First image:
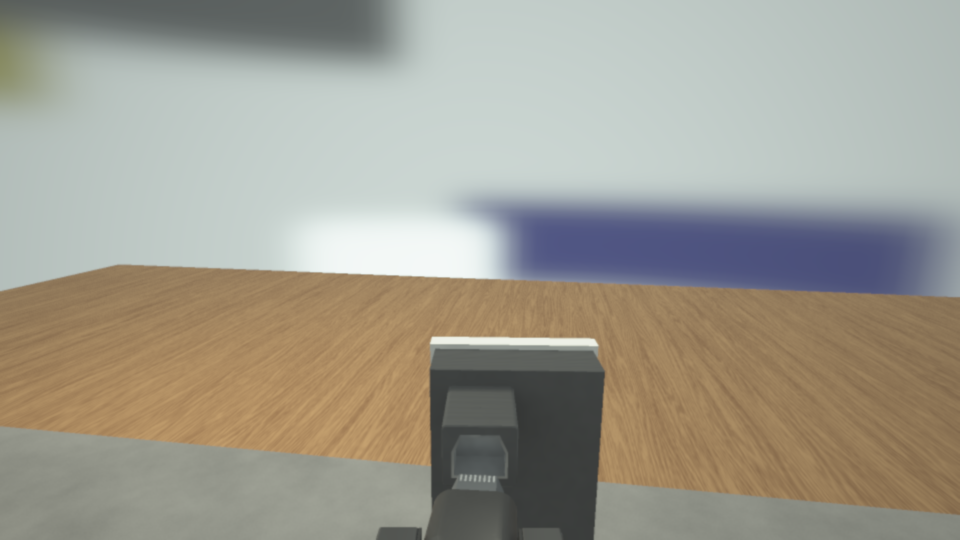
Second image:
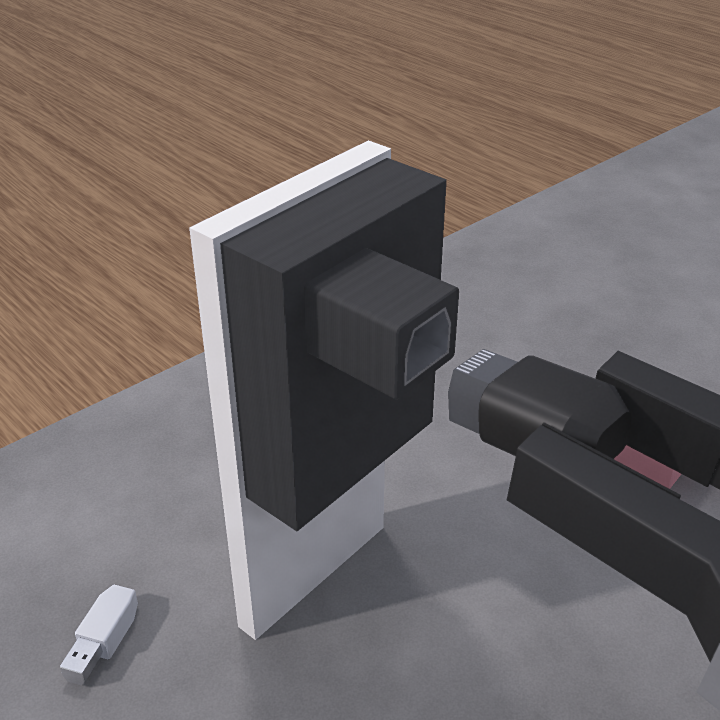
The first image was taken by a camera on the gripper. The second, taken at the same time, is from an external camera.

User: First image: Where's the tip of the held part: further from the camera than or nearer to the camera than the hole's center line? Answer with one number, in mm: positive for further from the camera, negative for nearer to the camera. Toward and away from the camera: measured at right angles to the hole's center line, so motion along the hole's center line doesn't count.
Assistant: 4.8
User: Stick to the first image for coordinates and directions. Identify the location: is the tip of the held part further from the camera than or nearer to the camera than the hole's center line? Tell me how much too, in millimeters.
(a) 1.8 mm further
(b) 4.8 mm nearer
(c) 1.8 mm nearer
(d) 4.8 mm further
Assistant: d
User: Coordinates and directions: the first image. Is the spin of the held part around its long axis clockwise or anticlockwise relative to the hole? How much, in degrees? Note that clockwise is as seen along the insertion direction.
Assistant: 0.4° clockwise
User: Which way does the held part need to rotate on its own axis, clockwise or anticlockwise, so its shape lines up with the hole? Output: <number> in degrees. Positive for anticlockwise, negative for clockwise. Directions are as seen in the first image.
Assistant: 0.4
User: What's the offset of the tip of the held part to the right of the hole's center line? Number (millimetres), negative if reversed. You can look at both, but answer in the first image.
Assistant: -0.3
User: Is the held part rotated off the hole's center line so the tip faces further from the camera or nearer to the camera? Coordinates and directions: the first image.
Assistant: further
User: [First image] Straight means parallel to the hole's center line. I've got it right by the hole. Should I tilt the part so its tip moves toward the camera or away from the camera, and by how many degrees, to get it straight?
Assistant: Tip toward the camera, 7.1°
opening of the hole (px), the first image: [479, 456]
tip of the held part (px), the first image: [477, 495]
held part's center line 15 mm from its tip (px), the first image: [473, 526]
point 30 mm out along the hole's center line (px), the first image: [478, 523]
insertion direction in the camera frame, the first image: [0.02, -0.22, 0.98]
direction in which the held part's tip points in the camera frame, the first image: [0.06, -0.10, 0.99]
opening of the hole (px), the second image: [428, 344]
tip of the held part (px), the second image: [468, 382]
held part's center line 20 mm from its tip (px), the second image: [540, 411]
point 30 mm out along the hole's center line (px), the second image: [536, 396]
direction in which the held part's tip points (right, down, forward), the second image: [-0.72, -0.31, 0.62]
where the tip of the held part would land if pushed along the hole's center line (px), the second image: [426, 361]
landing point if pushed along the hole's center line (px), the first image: [478, 470]
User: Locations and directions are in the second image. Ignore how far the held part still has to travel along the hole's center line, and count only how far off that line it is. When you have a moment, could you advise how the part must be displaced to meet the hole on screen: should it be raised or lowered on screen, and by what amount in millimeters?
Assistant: Raised, 3.8 mm
